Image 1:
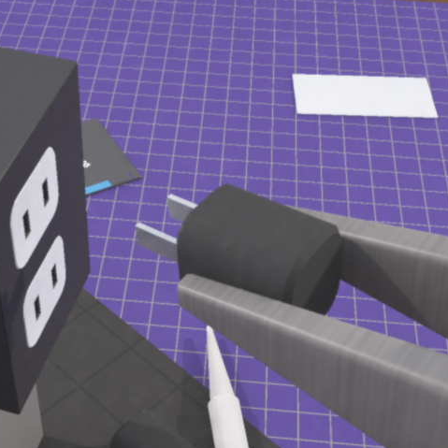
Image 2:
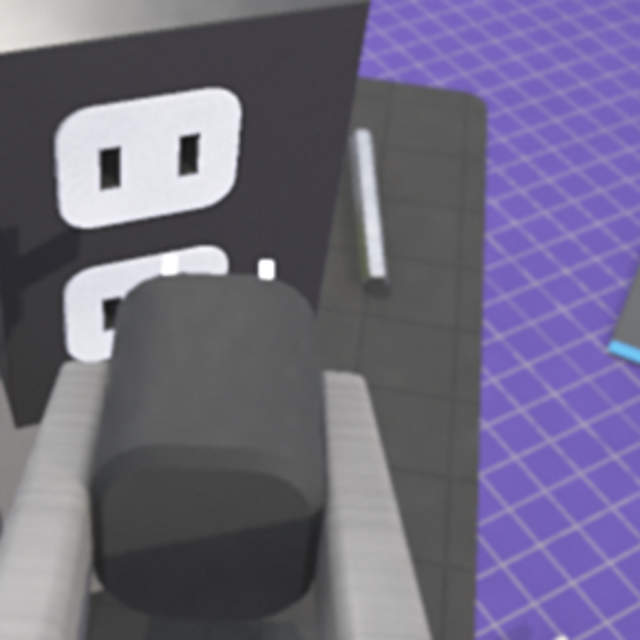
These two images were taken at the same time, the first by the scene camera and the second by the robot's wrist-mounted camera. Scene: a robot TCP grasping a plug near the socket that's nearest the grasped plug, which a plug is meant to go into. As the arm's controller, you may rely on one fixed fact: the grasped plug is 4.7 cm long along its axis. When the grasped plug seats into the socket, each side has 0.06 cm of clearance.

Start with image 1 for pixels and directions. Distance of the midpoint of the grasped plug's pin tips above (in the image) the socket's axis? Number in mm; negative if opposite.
3.8

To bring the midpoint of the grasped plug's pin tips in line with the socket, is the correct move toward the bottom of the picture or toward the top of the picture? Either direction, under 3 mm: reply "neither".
down

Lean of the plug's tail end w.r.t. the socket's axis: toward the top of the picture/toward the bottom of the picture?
down

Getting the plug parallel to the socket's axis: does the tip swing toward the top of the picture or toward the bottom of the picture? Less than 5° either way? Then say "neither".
down

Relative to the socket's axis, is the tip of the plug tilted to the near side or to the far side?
far side

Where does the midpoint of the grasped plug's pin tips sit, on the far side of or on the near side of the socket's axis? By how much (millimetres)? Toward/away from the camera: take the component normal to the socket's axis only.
3.7 mm to the near side

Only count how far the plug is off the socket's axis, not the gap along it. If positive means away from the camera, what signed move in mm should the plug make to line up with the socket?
+3.7 mm
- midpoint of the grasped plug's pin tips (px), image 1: (153, 218)
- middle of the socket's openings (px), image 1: (36, 208)
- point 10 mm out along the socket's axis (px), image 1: (72, 216)
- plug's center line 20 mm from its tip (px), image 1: (219, 247)
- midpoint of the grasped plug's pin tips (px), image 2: (217, 276)
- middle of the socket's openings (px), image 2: (149, 162)
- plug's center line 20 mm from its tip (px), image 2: (213, 376)
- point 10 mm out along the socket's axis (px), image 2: (168, 203)
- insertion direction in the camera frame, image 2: [-0.31, -0.71, 0.63]
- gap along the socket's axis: 31.7 mm
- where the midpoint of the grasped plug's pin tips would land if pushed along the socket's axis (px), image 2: (150, 134)
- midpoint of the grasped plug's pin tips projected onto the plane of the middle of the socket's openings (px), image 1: (34, 192)

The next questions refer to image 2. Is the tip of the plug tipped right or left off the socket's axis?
right

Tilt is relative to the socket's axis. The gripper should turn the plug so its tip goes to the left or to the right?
So the tip goes to the left.
